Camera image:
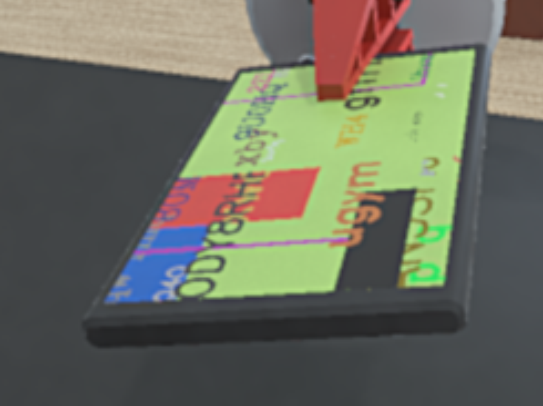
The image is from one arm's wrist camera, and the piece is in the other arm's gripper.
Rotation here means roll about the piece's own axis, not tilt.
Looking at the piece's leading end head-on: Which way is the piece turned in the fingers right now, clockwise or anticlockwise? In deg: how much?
Anticlockwise, 5°
